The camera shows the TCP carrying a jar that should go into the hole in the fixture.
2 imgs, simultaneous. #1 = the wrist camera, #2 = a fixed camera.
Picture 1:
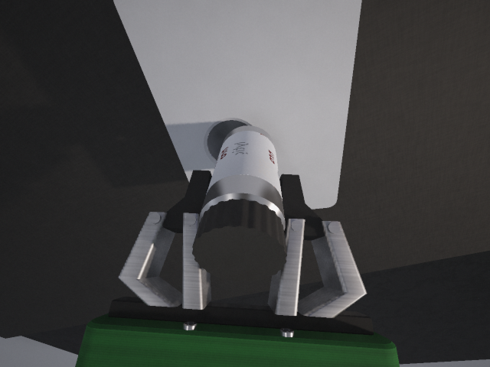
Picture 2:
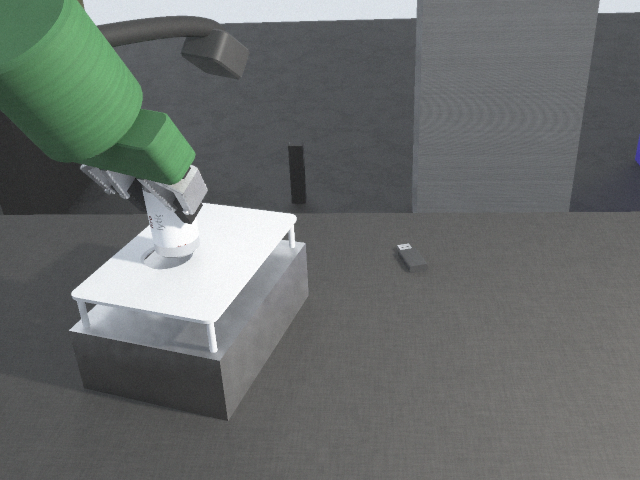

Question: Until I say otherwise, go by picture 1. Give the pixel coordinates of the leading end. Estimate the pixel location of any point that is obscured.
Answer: [248, 149]
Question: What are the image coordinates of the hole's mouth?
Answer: [232, 146]
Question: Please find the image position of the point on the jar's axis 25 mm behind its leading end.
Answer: [246, 171]
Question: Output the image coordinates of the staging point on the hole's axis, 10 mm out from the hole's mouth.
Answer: [231, 153]
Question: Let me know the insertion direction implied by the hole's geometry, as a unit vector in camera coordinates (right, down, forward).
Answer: [0.05, -0.60, 0.80]
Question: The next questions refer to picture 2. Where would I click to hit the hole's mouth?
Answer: [166, 255]
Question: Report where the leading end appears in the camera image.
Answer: [178, 248]
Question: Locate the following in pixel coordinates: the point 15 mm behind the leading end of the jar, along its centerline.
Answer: [174, 230]
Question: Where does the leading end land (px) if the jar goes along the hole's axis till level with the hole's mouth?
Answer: [179, 257]
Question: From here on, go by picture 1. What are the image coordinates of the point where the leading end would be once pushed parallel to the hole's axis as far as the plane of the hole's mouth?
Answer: [248, 143]
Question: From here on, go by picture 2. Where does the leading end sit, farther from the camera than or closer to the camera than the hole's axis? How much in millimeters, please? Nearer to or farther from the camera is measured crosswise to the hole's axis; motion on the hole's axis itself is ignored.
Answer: 6.4 mm closer
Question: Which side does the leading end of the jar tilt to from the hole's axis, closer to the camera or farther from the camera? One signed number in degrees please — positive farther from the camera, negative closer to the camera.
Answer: -1
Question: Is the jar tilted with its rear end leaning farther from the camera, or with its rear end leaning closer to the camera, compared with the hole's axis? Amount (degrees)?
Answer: 1° farther
